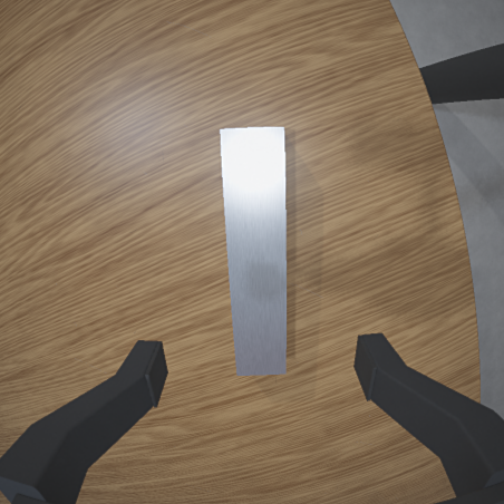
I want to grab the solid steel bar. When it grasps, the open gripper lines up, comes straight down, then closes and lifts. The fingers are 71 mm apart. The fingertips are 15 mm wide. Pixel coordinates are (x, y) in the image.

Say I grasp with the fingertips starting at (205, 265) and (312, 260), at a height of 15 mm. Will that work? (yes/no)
yes
